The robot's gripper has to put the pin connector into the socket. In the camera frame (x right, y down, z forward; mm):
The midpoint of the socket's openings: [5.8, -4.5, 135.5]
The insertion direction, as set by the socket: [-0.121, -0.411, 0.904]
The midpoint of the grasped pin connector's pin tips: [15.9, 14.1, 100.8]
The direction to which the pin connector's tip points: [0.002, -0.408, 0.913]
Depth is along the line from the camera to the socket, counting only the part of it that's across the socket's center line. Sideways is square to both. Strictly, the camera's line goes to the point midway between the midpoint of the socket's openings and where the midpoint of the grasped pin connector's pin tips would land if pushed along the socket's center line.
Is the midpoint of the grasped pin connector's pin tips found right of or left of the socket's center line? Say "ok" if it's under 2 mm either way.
Right

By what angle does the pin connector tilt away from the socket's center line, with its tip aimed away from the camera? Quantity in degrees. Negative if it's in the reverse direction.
3

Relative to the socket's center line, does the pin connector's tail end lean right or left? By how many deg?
Left, 6°

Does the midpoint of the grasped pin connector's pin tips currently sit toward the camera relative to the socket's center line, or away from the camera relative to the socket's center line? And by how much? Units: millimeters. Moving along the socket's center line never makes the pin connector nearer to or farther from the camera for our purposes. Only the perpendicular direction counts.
Away, 4.5 mm
